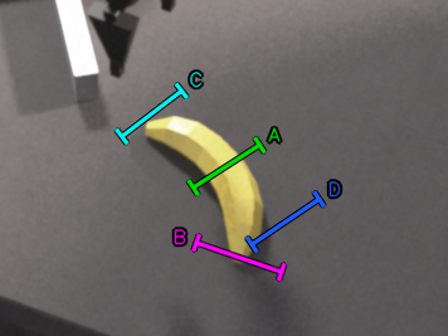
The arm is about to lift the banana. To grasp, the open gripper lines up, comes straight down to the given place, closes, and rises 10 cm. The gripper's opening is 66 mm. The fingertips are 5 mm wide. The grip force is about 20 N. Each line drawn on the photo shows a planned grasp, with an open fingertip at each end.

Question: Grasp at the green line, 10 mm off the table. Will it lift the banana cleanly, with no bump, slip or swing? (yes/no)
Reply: yes
